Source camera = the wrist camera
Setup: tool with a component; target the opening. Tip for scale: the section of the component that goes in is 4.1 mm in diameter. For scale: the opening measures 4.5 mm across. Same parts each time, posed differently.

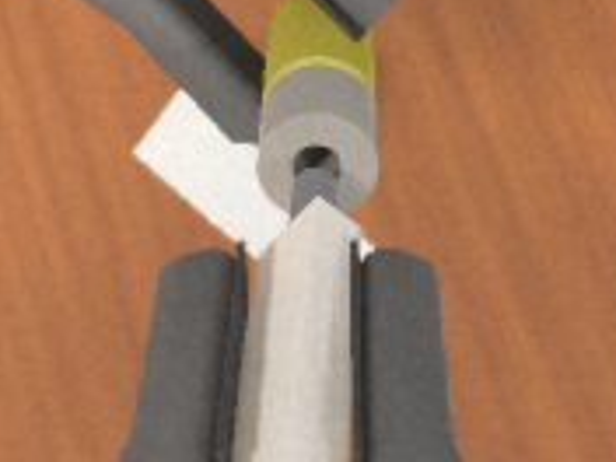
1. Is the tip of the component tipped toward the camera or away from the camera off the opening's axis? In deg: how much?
toward, 3°
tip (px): (316, 186)

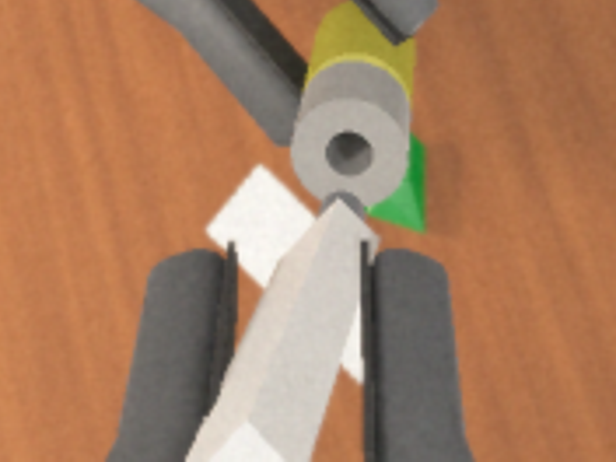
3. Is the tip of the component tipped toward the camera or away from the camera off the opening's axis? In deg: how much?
away, 6°
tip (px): (343, 212)

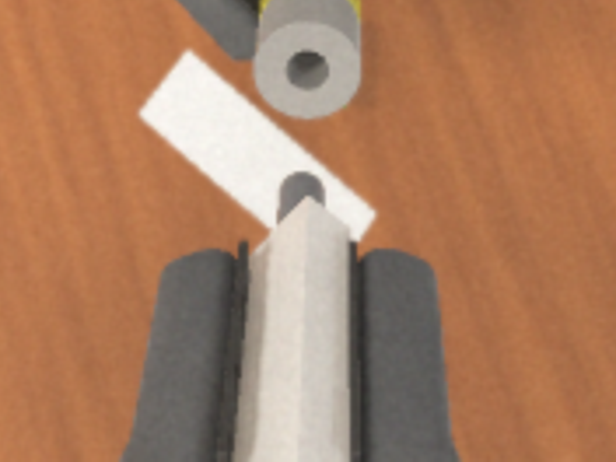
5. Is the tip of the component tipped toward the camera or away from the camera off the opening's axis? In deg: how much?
0°
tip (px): (301, 190)

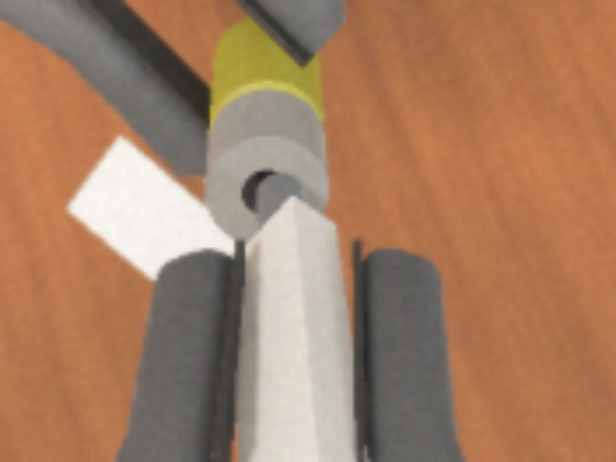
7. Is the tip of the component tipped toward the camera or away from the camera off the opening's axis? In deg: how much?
toward, 2°
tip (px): (279, 192)
